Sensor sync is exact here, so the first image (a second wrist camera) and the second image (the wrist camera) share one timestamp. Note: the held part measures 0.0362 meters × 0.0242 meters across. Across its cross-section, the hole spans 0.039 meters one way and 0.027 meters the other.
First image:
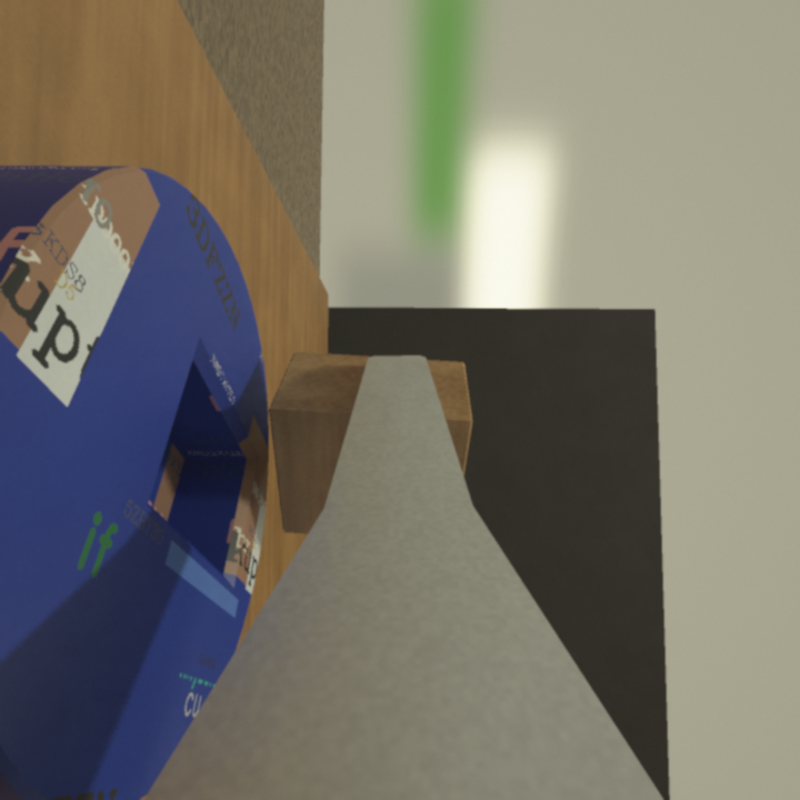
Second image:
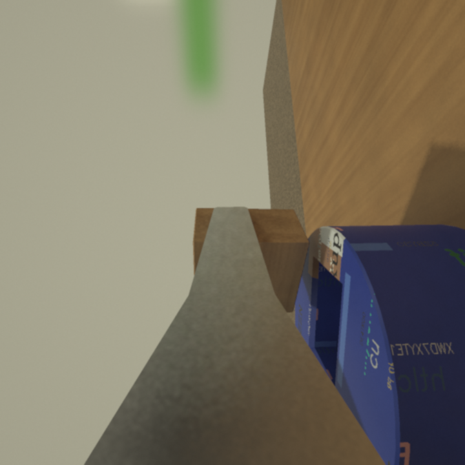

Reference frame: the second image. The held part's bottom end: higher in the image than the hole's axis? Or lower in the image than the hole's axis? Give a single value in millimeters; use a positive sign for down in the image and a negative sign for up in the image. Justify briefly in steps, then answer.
Leading end at (293, 260), hole at (322, 322)
Gap along the axis ≈ 7.4 mm
Pushed straight in, it lands at (311, 260)
Its miss has a component of 61.6 px up in the image
Scale that way ≈ 2.55 px/mm
Offset = 61.6 / 2.55 = 24.2 mm
So: -24.2
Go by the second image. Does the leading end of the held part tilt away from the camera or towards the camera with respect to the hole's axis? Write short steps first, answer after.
If it were straight, the held part would be seen about 77° from end-on
It's seen about 74° from end-on
Its tail end leans 77 - 74 = 3° towards the camera, so its leading end points away from the camera
So: Away
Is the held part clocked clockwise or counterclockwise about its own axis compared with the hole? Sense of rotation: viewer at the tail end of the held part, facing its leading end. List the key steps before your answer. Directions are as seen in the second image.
Across its leading end, its midline runs from (287, 291) to (301, 225)
Matched to the hole, that would run from (291, 299) to (296, 219)
So it's rolled about 22° clockwise
So: Clockwise
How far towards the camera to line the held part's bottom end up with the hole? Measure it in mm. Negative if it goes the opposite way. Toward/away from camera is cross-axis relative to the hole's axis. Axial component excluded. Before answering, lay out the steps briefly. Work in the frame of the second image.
The second image: leading end at (293, 260), hole at (322, 322)
The first image: leading end at (288, 442), hole at (218, 474)
Let g be the gap along the axis, d the offset away from the second image's camera, and s the offset downward in the second image
s ≈ -24.2 mm
In the second image it looks 9.0 mm out along the axis: 0.95 g + 0.3 d + 0.03 s = 9.0
In the first image it looks -7.7 mm across the axis (down is positive): -1.0 d - 0.05 s = -7.7
Solving: g = 7.4 mm, d = 8.9 mm
So: +8.9
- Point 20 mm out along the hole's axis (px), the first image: (324, 474)
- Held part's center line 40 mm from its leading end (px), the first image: (454, 452)
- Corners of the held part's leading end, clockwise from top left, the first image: (293, 354), (302, 465), (283, 530), (268, 409)
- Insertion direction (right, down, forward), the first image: [-1.00, 0.00, -0.01]
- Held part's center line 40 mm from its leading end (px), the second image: (198, 260)
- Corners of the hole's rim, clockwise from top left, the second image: (314, 261), (339, 287), (332, 393), (309, 347)
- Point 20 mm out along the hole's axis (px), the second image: (269, 323)
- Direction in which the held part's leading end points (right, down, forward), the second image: [1.00, 0.01, 0.09]
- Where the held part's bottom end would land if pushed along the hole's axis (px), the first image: (257, 442)
